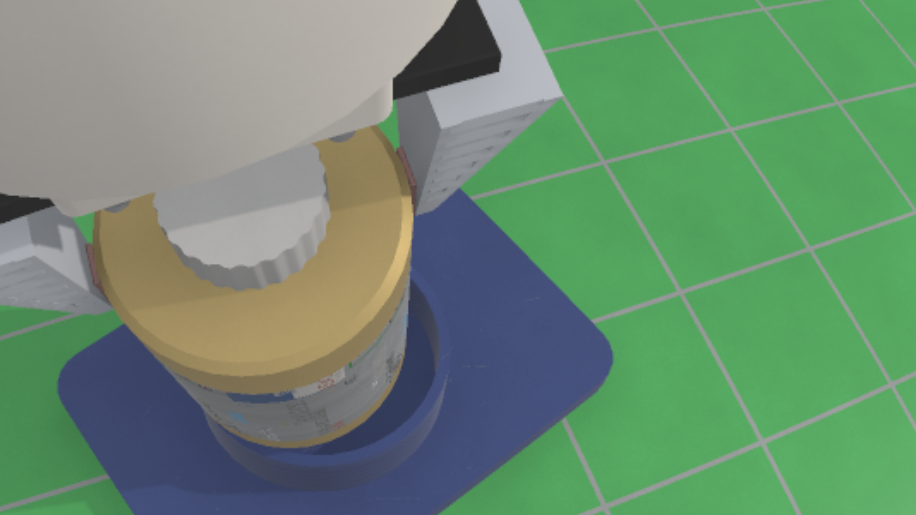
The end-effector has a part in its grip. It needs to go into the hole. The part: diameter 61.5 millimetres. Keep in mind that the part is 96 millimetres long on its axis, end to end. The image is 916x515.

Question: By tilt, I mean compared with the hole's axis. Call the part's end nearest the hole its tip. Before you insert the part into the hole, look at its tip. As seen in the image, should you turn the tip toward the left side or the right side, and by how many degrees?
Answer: The left side, 3 degrees
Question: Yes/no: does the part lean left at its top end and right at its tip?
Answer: yes
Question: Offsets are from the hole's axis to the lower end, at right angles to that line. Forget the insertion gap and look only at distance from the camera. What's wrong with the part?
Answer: Too close to the camera.
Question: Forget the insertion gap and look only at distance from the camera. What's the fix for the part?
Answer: Move it away from the camera.
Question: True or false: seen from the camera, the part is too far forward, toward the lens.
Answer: True
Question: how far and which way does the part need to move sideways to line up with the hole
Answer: 7.3 mm right
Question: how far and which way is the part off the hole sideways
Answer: 7.3 mm left
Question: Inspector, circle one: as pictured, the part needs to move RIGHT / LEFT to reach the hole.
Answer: Right
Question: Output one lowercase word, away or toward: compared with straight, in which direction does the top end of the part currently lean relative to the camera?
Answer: toward
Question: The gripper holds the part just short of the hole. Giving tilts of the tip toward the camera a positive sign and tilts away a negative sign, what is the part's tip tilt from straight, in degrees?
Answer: -12°
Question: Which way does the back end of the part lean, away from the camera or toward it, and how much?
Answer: Toward the camera, 12 degrees.
